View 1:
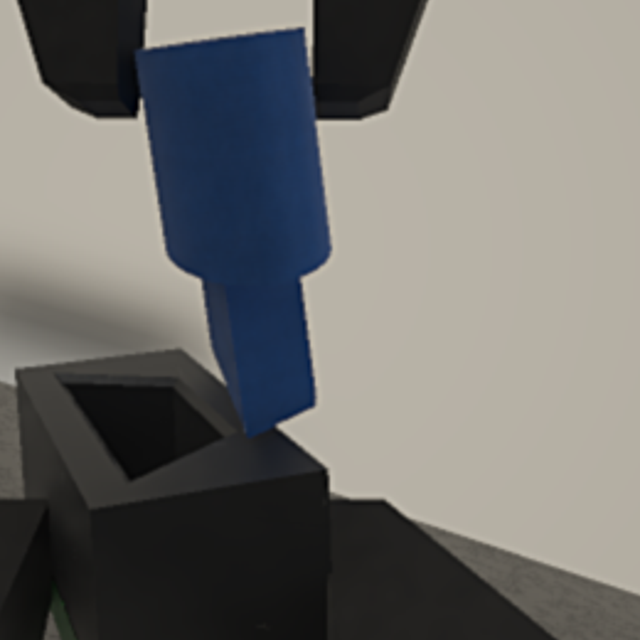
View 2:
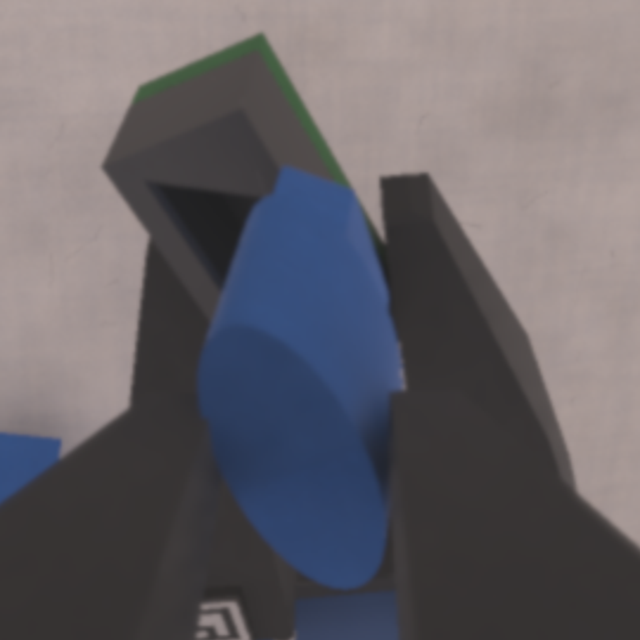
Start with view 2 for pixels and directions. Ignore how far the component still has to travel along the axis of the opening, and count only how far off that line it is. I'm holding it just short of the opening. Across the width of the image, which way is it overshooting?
To the right.
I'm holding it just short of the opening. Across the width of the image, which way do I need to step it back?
To the left.
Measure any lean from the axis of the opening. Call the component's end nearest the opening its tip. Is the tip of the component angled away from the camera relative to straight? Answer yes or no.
no
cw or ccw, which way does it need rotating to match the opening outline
ccw
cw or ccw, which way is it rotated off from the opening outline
cw
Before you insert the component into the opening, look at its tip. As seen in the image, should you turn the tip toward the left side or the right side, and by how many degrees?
The left side, 5 degrees
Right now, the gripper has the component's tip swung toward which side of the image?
Right
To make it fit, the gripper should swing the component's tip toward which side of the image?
Left
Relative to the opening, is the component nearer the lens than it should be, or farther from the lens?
Nearer
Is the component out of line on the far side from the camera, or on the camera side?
On the camera side, 7 mm.
